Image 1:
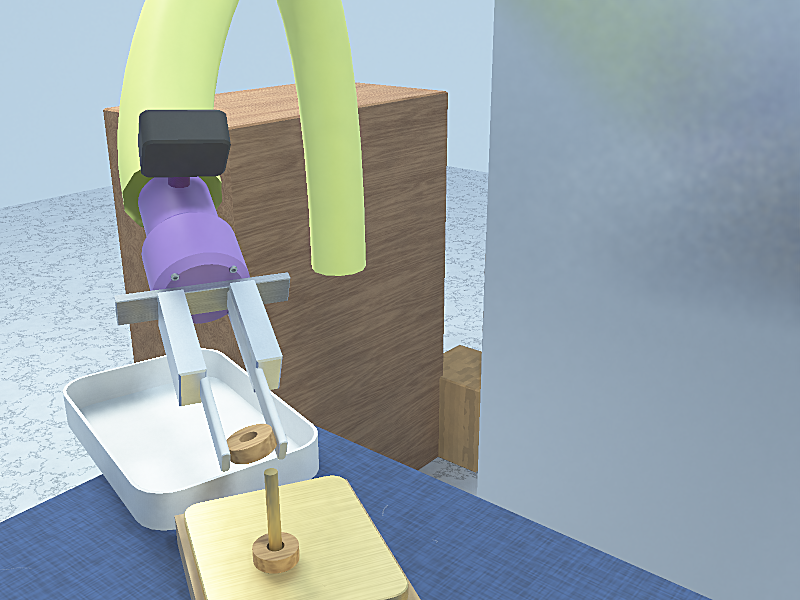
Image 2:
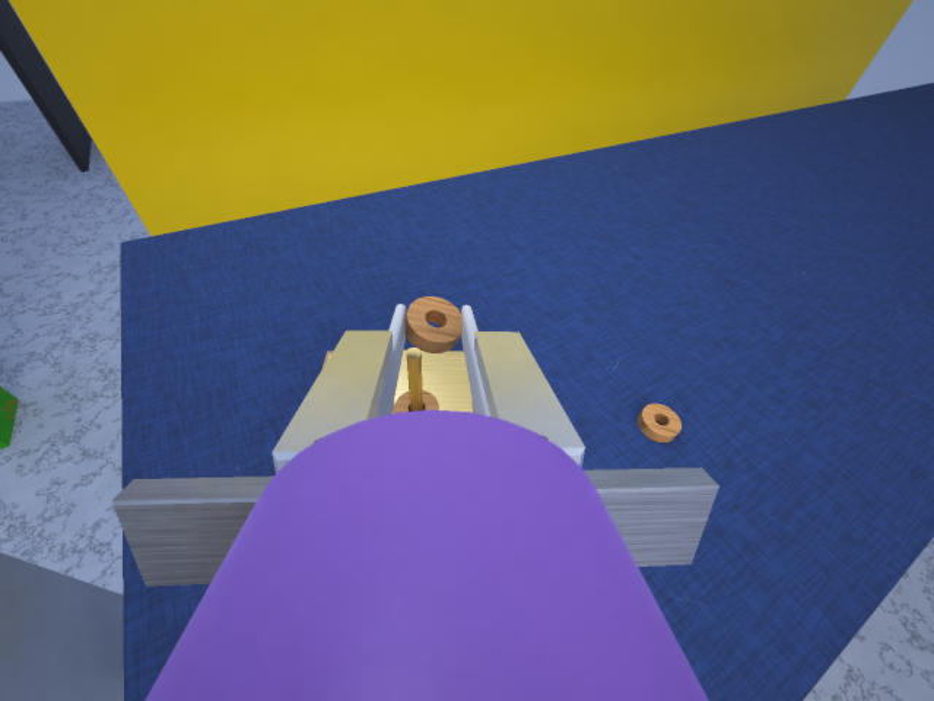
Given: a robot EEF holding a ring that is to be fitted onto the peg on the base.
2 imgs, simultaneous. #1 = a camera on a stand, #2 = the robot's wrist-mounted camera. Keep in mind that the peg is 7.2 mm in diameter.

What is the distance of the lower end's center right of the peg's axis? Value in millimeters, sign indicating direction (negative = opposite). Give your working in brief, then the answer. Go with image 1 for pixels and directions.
Lower end at (253, 451), peg at (270, 471)
Gap along the axis ≈ 14.8 mm
Pushed straight on, it lands at (255, 475)
Its miss has a component of 15.6 px left
Scale that way ≈ 1.93 px/mm
Offset = 15.6 / 1.93 = 8.1 mm
Answer: -8.1

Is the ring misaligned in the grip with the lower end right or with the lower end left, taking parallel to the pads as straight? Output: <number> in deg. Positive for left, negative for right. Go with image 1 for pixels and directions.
-14

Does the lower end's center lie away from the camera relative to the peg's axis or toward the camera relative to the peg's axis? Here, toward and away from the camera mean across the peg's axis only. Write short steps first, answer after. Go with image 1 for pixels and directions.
Image 1: lower end at (253, 451), peg at (270, 471)
Image 2: lower end at (431, 330), peg at (413, 352)
Let g be the gap along the axis, d the offset away from image 1's camera, and s the offset to the right in image 1
s ≈ -8.1 mm
In image 1 it looks 11.3 mm out along the axis: 0.85 g + 0.53 d + 0.01 s = 11.3
In image 2 it looks 9.7 mm out along the axis: 0.66 g - 0.72 d + 0.22 s = 9.7
Solving: g = 14.8 mm, d = -2.3 mm
Answer: toward

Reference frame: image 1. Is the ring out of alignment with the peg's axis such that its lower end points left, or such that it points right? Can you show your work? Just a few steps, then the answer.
Lower end at (253, 451)
10 mm back along its center line: (247, 434)
If it were straight, that would be at (252, 434)
The difference has a component of 5.1 px left
At about 1.98 px/mm, that's 5.1 / 1.98 = 2.6 mm
Its back end leans asin(2.6 / 10) = 15° that way, so its lower end points right
Answer: right
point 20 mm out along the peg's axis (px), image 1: (268, 438)
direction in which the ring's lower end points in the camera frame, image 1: [0.27, 0.91, 0.33]
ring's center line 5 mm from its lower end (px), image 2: (434, 323)
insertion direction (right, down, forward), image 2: [-0.06, 0.67, 0.74]
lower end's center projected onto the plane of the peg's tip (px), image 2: (431, 352)

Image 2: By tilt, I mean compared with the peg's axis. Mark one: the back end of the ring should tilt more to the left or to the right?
left

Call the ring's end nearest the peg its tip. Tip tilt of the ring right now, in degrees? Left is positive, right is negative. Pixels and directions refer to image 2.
+13°

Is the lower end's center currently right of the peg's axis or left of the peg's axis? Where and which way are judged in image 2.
right

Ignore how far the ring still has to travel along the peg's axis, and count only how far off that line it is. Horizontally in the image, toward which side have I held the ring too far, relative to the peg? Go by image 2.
The right.
